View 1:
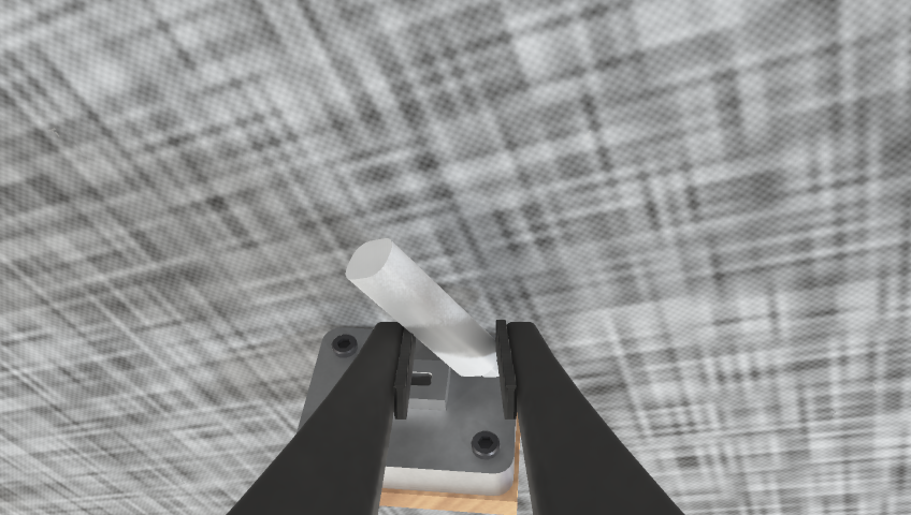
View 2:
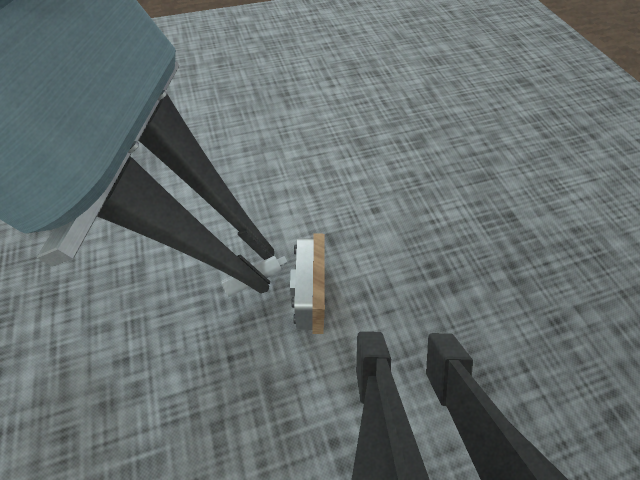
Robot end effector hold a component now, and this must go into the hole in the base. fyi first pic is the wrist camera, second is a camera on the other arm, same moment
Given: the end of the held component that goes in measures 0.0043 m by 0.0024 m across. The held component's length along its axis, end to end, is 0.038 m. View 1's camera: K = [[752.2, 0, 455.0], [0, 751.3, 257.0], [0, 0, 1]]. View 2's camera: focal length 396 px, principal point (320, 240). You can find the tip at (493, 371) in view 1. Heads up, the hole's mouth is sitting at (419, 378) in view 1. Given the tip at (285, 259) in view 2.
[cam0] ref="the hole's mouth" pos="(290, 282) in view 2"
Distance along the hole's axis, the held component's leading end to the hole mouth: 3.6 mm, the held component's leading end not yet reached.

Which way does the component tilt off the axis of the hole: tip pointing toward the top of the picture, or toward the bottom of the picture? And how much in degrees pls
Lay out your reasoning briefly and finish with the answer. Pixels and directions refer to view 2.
Tip at (285, 259)
30 mm back along its center line: (238, 282)
If it were straight, that would be at (234, 259)
The difference has a component of 23.4 px toward the bottom of the picture
At about 1.76 px/mm, that's 23.4 / 1.76 = 13.3 mm
Its tail end leans asin(13.3 / 30) = 26° that way, so its tip points toward the top of the picture
Answer: up, 26°
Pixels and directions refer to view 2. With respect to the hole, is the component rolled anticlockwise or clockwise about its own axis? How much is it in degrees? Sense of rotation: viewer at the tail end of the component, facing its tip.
clockwise, 15°
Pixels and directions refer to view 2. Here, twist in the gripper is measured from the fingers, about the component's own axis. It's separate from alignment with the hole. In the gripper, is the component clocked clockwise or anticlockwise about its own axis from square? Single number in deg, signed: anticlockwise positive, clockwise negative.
-21
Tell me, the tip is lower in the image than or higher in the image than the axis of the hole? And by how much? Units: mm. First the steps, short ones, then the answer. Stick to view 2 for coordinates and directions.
Tip at (285, 259), hole at (290, 282)
Gap along the axis ≈ 3.6 mm
Pushed straight in, it lands at (291, 259)
Its miss has a component of 22.8 px toward the top of the picture
Scale that way ≈ 1.75 px/mm
Offset = 22.8 / 1.75 = 13.0 mm
Answer: higher, 13.0 mm
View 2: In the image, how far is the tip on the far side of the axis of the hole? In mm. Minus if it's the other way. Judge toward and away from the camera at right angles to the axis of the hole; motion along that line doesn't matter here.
7.4
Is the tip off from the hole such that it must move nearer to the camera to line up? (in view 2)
yes
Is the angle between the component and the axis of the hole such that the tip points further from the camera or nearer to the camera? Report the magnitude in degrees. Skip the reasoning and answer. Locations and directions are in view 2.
further, 19°
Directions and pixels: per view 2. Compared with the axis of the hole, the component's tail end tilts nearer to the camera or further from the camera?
nearer
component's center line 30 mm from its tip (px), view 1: (399, 287)
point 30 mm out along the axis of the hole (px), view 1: (404, 279)
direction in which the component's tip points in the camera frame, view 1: [0.57, 0.58, 0.58]
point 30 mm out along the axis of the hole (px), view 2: (237, 281)
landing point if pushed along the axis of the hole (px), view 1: (493, 382)
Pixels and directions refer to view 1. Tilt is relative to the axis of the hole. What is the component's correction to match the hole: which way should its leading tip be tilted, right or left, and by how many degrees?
Left, 32 degrees
